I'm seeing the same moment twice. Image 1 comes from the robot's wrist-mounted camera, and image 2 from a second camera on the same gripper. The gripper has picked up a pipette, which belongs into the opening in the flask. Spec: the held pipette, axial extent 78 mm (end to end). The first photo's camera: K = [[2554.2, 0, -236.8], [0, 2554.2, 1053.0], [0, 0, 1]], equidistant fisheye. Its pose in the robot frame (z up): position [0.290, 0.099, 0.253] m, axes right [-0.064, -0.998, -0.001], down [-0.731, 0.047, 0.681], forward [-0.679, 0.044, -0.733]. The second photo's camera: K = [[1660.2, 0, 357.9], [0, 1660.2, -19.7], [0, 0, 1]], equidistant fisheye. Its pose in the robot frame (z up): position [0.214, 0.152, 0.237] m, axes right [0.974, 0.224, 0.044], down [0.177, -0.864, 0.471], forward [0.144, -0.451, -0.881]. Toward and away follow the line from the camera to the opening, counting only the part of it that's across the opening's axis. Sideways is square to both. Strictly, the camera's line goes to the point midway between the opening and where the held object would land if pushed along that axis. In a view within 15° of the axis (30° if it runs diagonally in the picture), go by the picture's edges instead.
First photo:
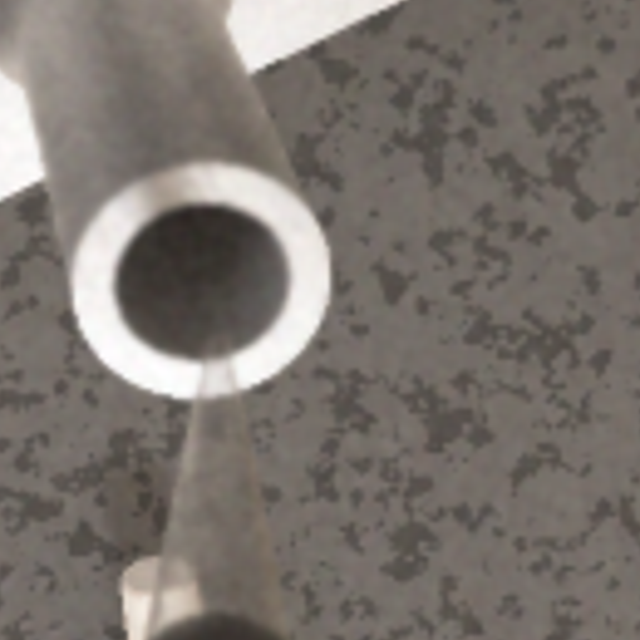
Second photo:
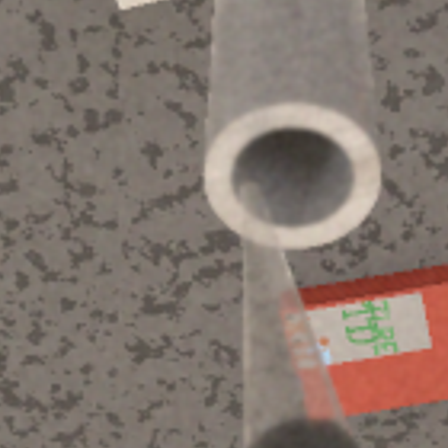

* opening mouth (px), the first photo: (202, 283)
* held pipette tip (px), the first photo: (218, 346)
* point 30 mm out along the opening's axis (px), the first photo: (299, 583)
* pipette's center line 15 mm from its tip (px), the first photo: (217, 467)
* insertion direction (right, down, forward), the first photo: [0.00, -0.68, 0.73]
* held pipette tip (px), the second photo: (250, 188)
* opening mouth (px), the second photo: (292, 178)
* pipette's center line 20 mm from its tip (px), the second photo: (275, 325)
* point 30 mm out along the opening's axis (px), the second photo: (298, 446)
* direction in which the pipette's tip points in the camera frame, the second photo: [-0.14, -0.35, 0.93]
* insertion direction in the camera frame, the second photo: [-0.04, -0.47, 0.88]
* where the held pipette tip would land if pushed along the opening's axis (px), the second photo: (250, 179)
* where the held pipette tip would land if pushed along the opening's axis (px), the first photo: (215, 336)

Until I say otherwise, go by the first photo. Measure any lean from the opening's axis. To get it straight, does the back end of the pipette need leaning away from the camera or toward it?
Away from the camera

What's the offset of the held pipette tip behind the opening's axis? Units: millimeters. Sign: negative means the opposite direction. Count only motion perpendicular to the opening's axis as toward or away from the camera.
3

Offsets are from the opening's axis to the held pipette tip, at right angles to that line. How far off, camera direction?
3 mm too far from the camera.

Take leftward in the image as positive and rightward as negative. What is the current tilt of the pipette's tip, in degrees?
-7°

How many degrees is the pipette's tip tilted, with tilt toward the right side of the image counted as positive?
7°
